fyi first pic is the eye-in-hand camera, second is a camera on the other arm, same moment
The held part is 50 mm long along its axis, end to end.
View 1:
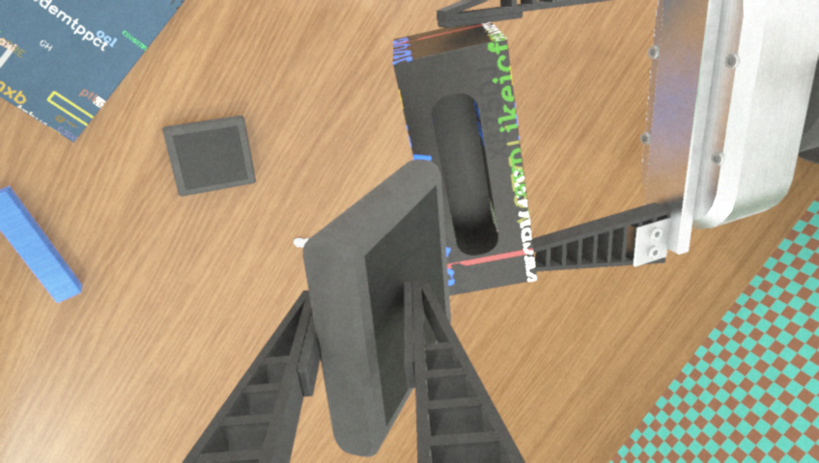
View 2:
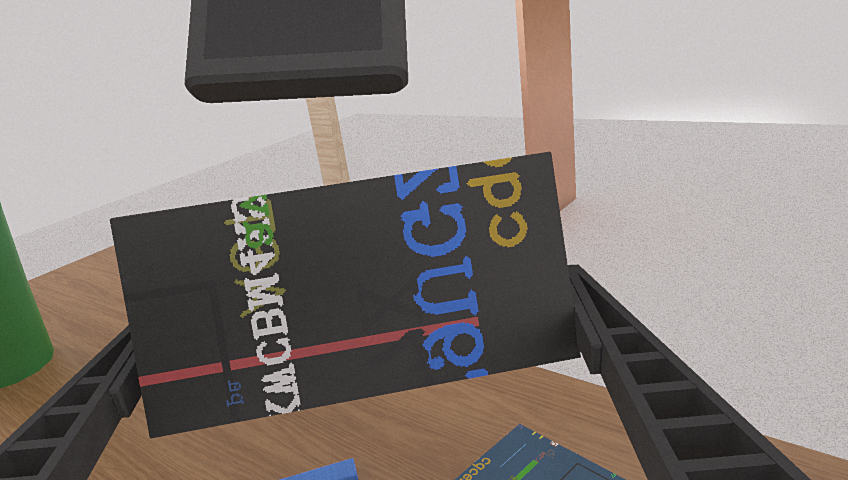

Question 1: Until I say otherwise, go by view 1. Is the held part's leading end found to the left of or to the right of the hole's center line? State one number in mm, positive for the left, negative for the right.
13
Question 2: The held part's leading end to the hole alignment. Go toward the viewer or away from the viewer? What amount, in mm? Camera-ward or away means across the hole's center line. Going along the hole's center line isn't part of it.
toward, 7 mm
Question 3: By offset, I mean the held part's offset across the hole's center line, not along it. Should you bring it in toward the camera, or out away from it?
In toward the camera
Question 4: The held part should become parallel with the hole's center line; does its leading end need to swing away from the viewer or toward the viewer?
toward
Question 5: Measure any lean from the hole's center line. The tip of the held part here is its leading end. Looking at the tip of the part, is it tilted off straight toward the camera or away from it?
Away
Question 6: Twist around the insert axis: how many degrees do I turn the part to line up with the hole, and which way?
6°, counterclockwise
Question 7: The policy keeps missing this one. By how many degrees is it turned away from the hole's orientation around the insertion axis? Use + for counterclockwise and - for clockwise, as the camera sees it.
-6°
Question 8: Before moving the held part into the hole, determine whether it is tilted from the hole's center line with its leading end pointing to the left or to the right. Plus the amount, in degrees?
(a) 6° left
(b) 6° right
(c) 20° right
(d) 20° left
c
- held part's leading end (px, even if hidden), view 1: (429, 247)
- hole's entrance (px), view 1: (466, 180)
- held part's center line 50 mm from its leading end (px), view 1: (340, 358)
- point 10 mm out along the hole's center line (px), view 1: (470, 194)
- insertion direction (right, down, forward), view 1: [-0.01, -0.47, 0.88]
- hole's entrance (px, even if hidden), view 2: (344, 187)
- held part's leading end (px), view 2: (297, 89)
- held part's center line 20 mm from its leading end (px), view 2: (298, 9)
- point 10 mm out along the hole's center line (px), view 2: (336, 135)
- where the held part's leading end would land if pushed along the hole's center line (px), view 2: (315, 195)
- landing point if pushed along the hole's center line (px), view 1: (425, 209)
